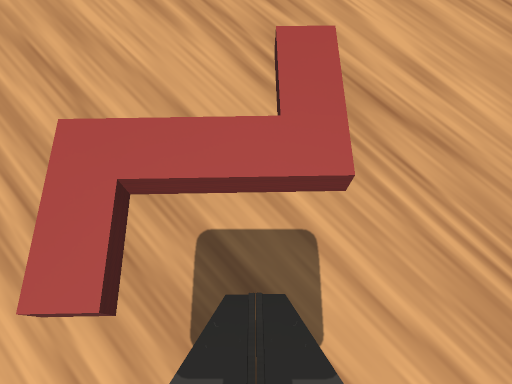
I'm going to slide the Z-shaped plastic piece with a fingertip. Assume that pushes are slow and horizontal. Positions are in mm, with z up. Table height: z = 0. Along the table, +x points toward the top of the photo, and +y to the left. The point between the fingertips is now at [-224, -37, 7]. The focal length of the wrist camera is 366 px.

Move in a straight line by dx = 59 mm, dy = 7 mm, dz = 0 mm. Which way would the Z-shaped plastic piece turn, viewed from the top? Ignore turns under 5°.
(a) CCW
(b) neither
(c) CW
a
